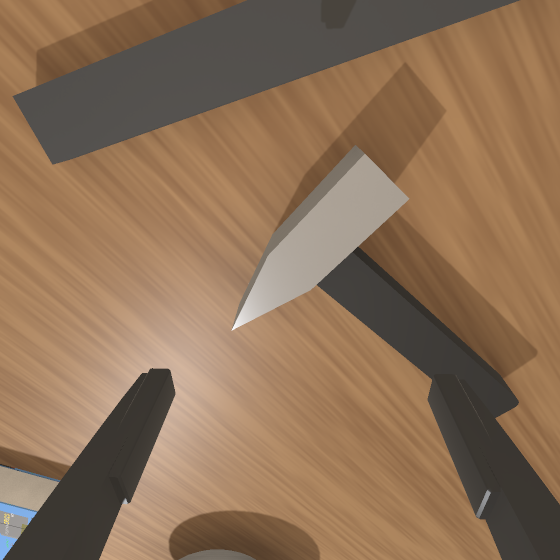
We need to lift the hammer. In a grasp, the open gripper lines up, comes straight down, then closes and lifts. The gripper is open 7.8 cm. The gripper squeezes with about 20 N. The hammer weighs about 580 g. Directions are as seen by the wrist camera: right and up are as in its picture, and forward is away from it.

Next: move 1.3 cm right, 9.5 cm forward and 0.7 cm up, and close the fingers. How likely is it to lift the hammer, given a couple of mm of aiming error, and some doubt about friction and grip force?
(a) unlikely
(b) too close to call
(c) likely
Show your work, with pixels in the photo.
Open fingertips: (246, 321) and (381, 323)
Their height above the table: 1.4 cm
Way in: a finger hits the hammer at (234, 328).
Answer: a

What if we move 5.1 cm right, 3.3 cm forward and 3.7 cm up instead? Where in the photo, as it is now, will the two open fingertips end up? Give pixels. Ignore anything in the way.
(322, 267) and (521, 267)

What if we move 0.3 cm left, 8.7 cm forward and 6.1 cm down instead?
(215, 444) and (356, 448)

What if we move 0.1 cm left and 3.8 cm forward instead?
(198, 354) and (386, 358)

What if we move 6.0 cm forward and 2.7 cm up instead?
(211, 290) and (374, 291)

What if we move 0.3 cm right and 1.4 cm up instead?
(183, 335) and (440, 338)

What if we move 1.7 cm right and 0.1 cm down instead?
(228, 384) and (487, 390)
